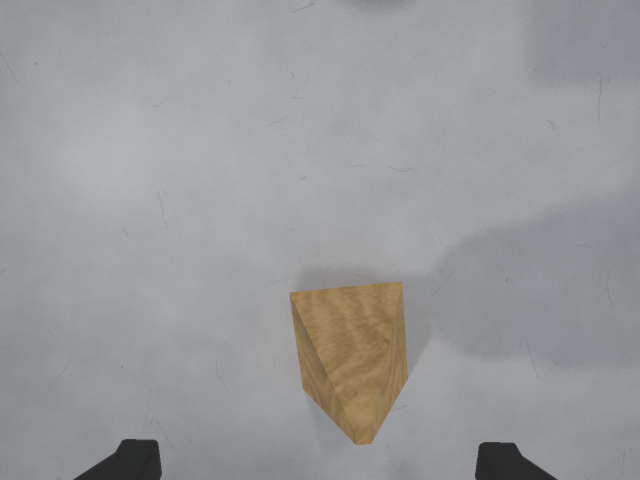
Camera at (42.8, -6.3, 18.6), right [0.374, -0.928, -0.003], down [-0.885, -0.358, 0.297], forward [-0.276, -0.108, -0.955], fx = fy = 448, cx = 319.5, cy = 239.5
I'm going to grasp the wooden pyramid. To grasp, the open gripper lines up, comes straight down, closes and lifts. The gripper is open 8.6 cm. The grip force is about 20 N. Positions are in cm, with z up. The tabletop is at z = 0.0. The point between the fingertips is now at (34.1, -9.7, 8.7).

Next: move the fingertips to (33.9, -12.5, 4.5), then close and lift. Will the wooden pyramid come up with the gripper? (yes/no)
yes

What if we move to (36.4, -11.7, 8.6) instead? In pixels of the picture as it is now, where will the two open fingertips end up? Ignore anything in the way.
(258, 414) and (581, 417)

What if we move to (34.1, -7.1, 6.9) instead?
(98, 386) and (380, 389)

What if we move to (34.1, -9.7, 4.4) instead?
(201, 367) and (437, 369)
